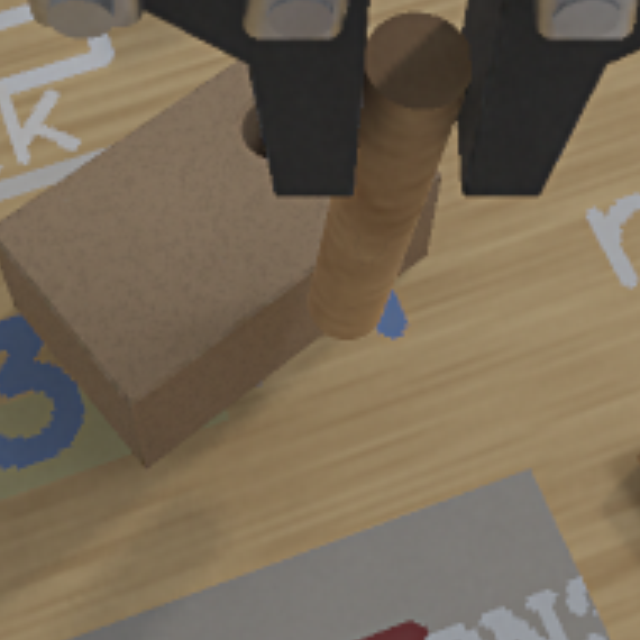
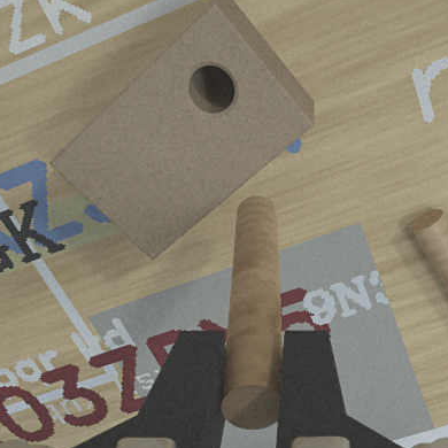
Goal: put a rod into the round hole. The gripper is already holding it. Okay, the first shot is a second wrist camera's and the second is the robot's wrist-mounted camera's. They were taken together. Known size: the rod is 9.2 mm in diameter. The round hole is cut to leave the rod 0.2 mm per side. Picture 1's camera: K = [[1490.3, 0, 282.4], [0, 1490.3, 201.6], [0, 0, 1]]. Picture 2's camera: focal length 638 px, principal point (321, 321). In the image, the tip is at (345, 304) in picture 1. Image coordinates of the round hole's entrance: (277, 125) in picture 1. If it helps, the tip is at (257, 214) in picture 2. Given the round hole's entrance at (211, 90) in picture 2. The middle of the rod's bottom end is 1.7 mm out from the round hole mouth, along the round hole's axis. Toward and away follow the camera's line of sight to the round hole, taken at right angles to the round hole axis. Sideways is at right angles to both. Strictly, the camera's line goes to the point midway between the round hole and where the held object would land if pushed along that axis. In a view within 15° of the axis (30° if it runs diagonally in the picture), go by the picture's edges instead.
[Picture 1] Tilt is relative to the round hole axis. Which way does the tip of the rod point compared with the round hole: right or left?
Left
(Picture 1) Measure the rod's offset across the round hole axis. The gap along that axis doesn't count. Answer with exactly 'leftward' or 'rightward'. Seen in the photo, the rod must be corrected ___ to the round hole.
leftward
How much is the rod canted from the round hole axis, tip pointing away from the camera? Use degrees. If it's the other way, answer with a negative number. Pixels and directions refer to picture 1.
+5
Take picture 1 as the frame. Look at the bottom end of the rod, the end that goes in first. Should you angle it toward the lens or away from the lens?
toward
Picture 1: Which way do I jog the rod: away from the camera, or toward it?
away
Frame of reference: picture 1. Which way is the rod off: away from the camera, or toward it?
toward
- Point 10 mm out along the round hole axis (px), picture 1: (277, 83)
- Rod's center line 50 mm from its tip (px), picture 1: (400, 121)
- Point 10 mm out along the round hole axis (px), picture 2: (203, 101)
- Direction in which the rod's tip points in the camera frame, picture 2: [-0.07, -0.60, 0.80]
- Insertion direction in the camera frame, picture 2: [-0.01, -0.52, 0.86]
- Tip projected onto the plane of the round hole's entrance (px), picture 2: (257, 211)
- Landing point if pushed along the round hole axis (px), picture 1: (345, 309)
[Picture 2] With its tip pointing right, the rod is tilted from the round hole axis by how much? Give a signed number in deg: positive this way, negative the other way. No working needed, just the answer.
-5
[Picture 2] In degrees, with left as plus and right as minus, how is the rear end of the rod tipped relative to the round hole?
-5°
